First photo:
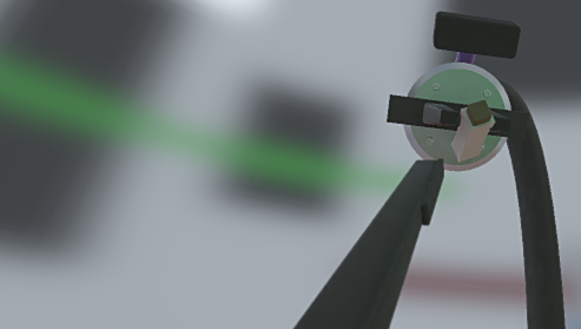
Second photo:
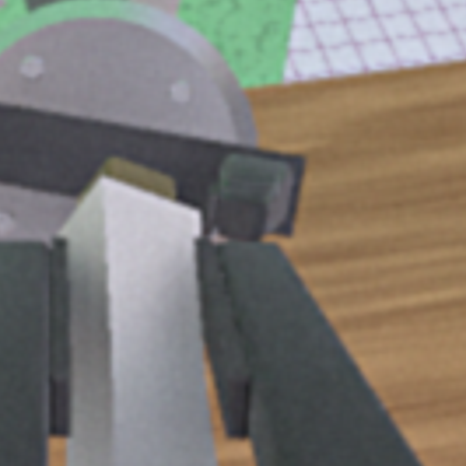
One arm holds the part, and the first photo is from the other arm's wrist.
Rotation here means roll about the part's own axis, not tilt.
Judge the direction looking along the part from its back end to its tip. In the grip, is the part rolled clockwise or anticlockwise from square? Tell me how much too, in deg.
Clockwise, 27°
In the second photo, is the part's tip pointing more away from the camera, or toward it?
Away
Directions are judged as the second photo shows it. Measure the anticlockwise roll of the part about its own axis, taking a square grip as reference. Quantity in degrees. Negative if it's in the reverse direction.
-27
